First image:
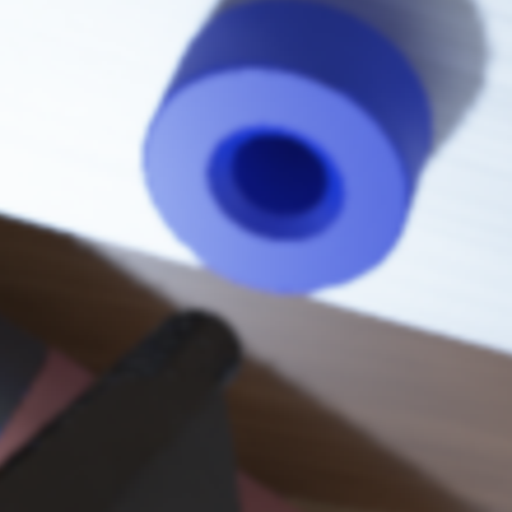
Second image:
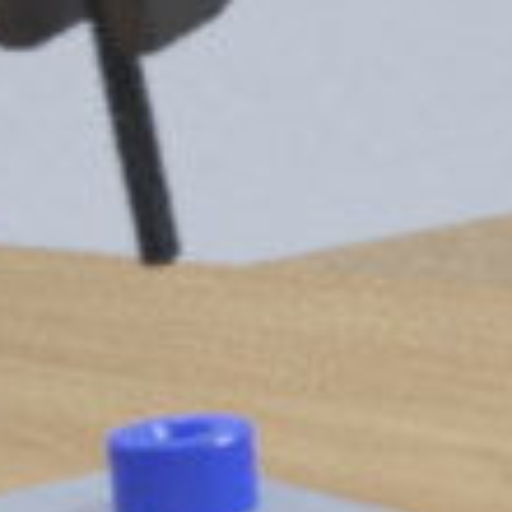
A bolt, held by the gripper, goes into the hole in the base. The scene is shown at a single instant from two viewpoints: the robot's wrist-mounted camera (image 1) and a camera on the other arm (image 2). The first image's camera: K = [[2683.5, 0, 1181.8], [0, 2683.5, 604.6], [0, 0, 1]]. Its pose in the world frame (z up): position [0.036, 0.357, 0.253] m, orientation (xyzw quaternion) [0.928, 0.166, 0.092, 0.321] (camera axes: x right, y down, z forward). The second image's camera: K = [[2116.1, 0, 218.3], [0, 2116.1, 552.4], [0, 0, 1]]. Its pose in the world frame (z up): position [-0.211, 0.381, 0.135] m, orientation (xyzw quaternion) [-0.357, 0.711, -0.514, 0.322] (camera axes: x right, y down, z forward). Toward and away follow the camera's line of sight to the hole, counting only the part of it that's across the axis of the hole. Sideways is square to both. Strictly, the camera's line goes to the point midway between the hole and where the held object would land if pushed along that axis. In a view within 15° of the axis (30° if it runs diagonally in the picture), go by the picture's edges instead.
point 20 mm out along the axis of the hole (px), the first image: (216, 334)
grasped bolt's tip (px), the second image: (161, 259)
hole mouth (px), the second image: (179, 430)
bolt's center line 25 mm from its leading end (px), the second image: (121, 69)

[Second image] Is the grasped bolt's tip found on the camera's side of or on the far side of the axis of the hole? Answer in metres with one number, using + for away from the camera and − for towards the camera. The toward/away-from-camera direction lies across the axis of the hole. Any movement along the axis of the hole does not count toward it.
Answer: -0.0007

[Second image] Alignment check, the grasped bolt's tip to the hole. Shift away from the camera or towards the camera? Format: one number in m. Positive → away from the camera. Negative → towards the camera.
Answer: 0.0007
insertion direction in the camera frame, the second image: [0.09, 0.96, 0.26]
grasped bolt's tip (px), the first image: (201, 347)
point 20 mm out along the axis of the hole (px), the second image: (164, 277)

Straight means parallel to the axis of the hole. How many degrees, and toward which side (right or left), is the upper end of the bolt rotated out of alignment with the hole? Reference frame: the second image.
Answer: 6° to the left

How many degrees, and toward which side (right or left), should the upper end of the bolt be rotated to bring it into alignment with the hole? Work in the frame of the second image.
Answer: 6° to the right
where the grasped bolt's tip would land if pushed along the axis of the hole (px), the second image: (178, 431)
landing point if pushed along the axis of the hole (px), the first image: (269, 177)
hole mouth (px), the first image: (276, 184)

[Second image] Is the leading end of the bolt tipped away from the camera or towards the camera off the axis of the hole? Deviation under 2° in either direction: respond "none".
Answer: away

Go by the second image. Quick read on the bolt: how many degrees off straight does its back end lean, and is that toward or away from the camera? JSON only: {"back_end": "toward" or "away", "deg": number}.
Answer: {"back_end": "toward", "deg": 14}
